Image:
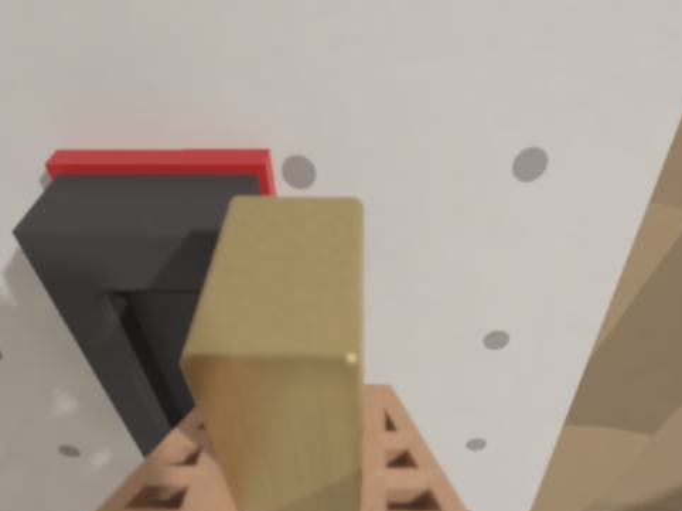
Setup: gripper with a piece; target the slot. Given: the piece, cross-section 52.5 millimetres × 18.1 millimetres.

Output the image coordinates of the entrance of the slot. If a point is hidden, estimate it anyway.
[195, 399]

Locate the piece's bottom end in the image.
[312, 341]

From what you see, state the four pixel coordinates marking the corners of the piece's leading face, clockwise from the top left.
[228, 194], [364, 196], [365, 433], [279, 433]

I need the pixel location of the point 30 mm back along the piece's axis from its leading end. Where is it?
[296, 492]

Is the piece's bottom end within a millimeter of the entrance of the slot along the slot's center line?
no

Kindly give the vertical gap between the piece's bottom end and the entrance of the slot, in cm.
0.80 cm

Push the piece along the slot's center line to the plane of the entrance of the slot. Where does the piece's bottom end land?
[315, 311]

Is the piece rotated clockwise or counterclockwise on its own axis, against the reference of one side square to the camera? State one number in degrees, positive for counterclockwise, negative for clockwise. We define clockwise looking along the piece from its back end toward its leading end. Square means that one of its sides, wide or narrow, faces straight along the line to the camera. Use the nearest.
9

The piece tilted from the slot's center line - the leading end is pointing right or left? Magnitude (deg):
left, 1°

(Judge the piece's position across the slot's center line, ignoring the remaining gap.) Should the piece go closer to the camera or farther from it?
Farther

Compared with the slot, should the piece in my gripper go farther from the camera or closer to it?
It should go farther from the camera.

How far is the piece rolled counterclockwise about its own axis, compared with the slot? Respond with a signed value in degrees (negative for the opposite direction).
-1

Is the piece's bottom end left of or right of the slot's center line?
right

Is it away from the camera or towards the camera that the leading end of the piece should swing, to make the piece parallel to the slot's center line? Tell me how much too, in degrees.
away, 1°

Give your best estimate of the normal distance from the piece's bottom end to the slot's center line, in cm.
3.71 cm
